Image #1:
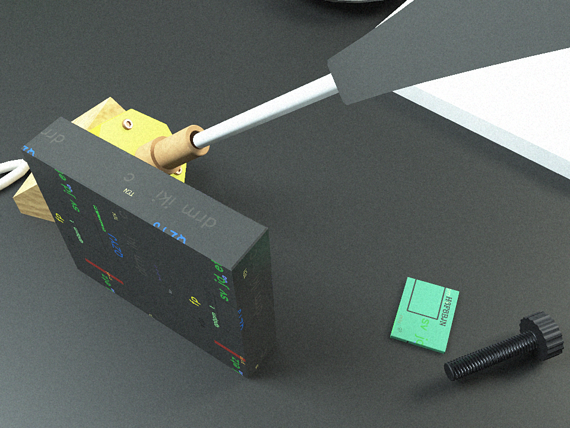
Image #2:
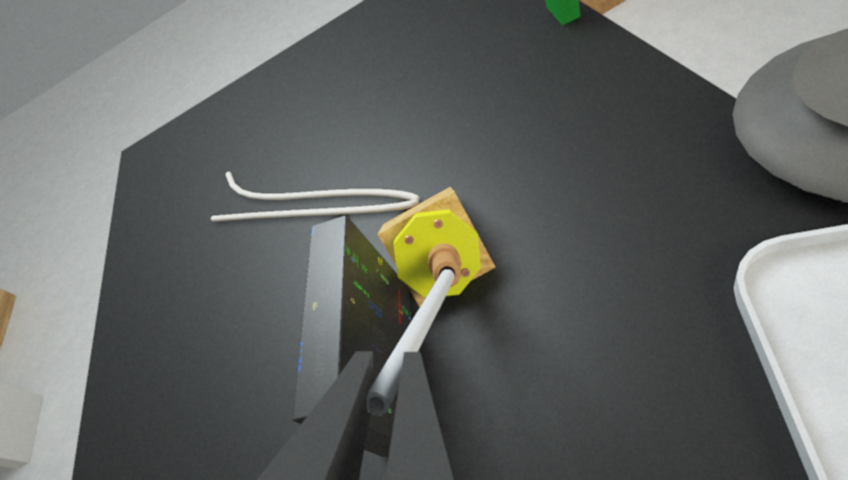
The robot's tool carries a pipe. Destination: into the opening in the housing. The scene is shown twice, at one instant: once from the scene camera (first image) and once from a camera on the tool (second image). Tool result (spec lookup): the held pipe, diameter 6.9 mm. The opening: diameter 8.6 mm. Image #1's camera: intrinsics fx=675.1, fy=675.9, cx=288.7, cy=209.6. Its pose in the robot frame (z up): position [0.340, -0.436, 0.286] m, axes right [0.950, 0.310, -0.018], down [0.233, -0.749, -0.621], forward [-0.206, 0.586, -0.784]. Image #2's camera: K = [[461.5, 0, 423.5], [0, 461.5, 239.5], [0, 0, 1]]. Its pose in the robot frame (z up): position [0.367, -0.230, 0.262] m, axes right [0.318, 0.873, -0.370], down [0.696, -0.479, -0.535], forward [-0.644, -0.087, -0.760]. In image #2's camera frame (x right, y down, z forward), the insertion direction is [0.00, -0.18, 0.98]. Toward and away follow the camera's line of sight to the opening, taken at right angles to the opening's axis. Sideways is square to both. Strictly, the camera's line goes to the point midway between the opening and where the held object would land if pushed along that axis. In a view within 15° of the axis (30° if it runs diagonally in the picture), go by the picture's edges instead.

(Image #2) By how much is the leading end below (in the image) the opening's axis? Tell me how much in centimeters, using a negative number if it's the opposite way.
0.08

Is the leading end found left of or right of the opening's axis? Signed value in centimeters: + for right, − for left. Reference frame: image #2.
0.03

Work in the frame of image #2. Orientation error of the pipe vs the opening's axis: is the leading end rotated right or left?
right

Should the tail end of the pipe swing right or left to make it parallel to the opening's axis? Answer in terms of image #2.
right

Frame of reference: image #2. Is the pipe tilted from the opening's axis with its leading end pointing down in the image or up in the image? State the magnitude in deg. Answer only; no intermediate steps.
up, 2°
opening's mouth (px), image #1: [197, 139]
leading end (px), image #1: [200, 140]
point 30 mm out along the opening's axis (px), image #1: [242, 118]
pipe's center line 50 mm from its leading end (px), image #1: [262, 114]
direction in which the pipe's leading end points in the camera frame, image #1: [-0.59, 0.12, 0.80]
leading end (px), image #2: [447, 276]
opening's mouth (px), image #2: [447, 274]
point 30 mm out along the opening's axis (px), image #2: [450, 291]
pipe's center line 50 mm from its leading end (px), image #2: [428, 310]
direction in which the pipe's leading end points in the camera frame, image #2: [0.21, -0.20, 0.96]
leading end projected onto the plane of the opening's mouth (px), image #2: [447, 275]
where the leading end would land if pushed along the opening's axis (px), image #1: [198, 141]

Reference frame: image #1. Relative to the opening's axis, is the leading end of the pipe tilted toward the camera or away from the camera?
away

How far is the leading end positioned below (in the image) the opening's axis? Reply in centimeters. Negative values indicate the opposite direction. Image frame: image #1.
0.08
